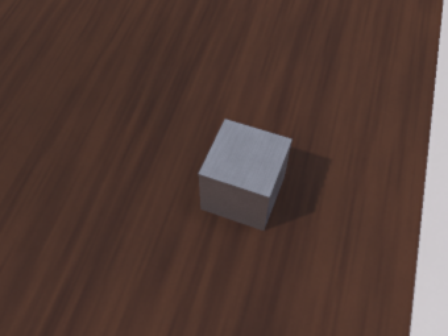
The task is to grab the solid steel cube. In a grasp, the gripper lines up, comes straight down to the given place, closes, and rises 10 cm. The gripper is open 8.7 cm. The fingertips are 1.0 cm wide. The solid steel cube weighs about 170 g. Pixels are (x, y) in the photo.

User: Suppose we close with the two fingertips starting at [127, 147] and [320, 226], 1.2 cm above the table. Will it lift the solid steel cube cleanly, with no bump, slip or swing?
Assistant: Yes
